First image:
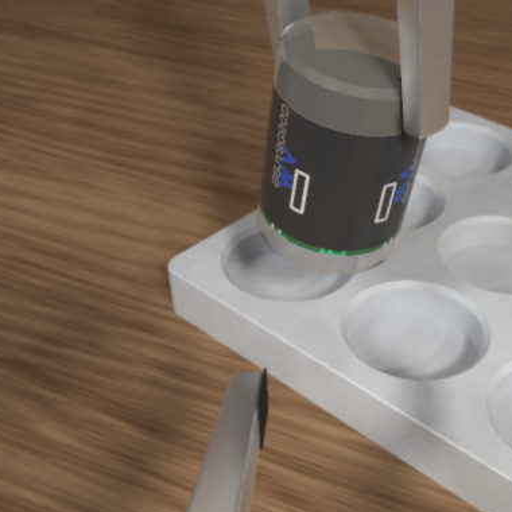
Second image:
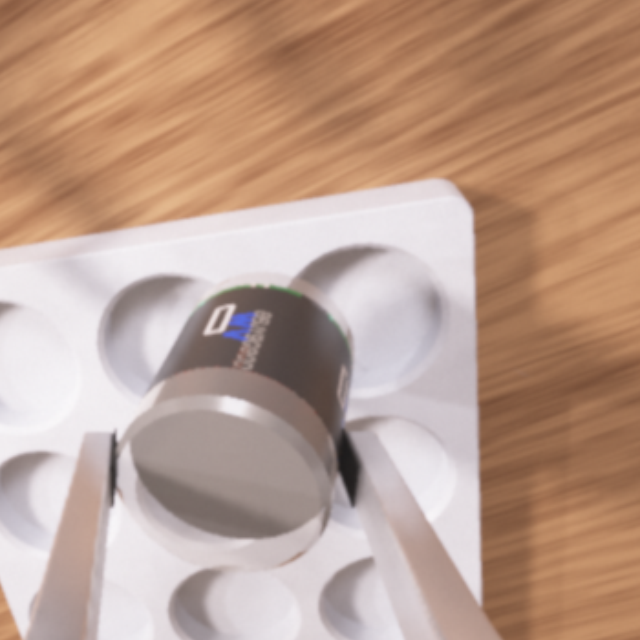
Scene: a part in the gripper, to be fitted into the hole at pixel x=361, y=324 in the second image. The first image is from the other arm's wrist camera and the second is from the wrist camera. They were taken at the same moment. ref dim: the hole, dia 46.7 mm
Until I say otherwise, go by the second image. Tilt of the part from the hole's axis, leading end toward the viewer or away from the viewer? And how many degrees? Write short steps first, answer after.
Leading end at (268, 347)
50 mm back along its center line: (230, 457)
If it were straight, that would be at (265, 451)
The difference has a component of 5.5 px away from the viewer
At about 3.96 px/mm, that's 5.5 / 3.96 = 1.4 mm
Its rear end leans asin(1.4 / 50) = 2° that way, so its leading end points toward the viewer
=> toward, 2°
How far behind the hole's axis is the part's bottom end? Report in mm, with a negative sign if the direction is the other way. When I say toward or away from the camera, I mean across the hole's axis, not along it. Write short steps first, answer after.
The second image: leading end at (268, 347), hole at (361, 324)
The first image: leading end at (326, 230), hole at (289, 258)
Let g be the gap along the axis, d the offset away from the second image's camera, and s the offset to the right in the second image
s ≈ -26.3 mm
In the second image it looks 0.5 mm out along the axis: 0.42 g + 0.9 d + 0.12 s = 0.5
In the first image it looks 8.9 mm out along the axis: 0.8 g + 0.43 d + 0.41 s = 8.9
Solving: g = 29.9 mm, d = -9.9 mm
=> -9.9
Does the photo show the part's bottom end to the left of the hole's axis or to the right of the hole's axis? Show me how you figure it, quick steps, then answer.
Leading end at (268, 347), hole at (361, 324)
Gap along the axis ≈ 29.8 mm
Pushed straight in, it lands at (269, 303)
Its miss has a component of 89.5 px to the left
Scale that way ≈ 3.41 px/mm
Offset = 89.5 / 3.41 = 26.2 mm
=> left
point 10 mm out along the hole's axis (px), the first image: (289, 236)
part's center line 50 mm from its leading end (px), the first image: (355, 91)
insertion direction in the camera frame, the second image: [0.13, -0.48, 0.87]
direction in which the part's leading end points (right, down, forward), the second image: [0.27, -0.51, 0.81]
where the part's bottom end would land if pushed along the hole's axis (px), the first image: (324, 301)
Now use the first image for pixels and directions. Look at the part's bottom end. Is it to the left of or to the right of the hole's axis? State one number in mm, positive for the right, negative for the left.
+12.6
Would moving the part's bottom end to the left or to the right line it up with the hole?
left
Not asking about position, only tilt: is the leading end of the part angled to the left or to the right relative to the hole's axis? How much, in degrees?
left, 8°
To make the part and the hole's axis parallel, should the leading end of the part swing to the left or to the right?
right
